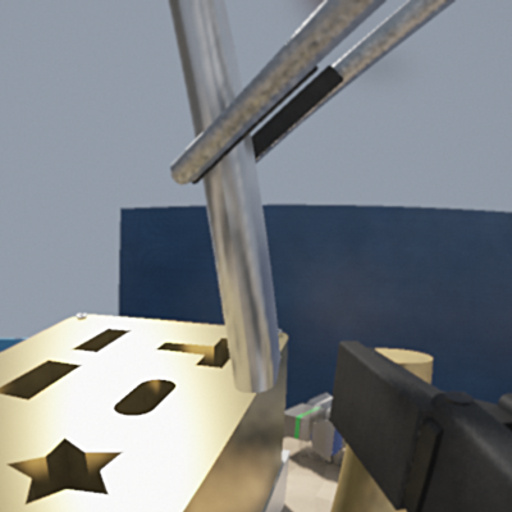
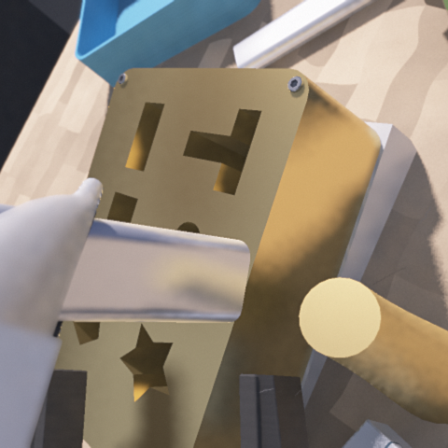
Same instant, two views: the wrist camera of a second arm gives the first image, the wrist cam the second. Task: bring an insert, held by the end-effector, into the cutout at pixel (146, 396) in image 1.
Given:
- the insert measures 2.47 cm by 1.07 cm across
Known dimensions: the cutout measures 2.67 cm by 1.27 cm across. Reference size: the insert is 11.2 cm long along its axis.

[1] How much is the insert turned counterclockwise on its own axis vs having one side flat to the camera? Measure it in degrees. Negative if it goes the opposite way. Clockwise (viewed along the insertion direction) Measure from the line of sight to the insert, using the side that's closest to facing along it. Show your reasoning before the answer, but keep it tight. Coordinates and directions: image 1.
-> Across its tip, its midline runs from (238, 370) to (278, 369)
Square to the camera, that would run from (238, 372) to (278, 367)
So it's rolled about 10° clockwise
Answer: -10
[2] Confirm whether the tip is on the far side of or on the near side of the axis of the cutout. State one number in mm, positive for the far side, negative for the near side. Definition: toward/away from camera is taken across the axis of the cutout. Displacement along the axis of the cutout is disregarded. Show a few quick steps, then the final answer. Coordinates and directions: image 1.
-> Image 1: tip at (258, 370), cutout at (146, 396)
Image 2: tip at (232, 281), cutout at (180, 257)
Let g be the gap along the axis, d the offset away from image 1's camera, and s the offset to the right in image 1
s ≈ 31.5 mm
In image 1 it looks 4.3 mm out along the axis: 0.9 g + 0.43 d - 0.05 s = 4.3
In image 2 it looks 3.8 mm across the axis (down is positive): -0.97 d - 0.23 s = 3.8
Solving: g = 12.0 mm, d = -11.4 mm
Answer: -11.4
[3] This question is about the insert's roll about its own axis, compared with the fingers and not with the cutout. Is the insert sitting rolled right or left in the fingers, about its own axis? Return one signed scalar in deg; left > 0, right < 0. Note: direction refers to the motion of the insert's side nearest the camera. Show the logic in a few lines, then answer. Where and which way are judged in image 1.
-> Across its tip, its midline runs from (238, 370) to (278, 369)
Square in the fingers, that would run from (240, 368) to (277, 371)
So it's rolled about 15° right
Answer: -15
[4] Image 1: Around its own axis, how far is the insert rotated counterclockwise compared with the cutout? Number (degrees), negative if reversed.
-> +7
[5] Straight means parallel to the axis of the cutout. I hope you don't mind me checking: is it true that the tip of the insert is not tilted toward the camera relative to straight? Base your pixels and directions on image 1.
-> Yes
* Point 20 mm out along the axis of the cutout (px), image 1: (141, 332)
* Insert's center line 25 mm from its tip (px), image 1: (246, 279)
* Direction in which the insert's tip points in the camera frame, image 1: [0.18, 0.94, 0.29]
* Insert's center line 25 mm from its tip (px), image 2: (167, 275)
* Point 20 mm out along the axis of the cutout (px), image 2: (141, 248)
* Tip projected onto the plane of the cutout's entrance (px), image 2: (255, 285)
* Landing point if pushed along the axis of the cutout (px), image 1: (257, 410)
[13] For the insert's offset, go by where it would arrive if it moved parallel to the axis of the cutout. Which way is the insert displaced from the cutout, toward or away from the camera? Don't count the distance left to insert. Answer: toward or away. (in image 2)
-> toward
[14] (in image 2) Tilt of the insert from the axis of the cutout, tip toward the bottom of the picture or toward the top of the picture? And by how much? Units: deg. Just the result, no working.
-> 4° up
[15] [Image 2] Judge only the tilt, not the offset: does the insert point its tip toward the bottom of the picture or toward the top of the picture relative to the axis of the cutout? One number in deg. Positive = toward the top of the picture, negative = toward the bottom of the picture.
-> +4
